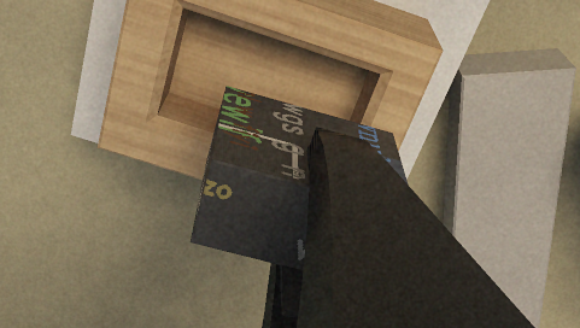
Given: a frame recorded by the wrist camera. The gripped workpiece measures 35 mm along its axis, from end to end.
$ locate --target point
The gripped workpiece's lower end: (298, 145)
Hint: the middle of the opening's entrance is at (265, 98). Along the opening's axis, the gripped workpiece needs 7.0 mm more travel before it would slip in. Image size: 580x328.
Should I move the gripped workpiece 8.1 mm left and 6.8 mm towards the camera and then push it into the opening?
Not yet. Swing the gripped workpiece's tail end 2.3 degrees left, pivoting on its leading end. Then make that move, and guide it straight in.
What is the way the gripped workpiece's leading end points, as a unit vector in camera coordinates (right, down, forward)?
[0.02, -0.57, 0.82]
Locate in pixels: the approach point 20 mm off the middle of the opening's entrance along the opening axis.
(259, 133)
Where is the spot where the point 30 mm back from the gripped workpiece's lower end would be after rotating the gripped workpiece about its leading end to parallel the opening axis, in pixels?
(294, 211)
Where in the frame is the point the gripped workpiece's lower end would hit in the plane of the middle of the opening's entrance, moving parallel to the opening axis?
(299, 132)
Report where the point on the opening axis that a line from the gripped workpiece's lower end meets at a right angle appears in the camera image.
(263, 109)
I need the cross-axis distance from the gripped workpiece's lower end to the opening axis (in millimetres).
10.5 mm
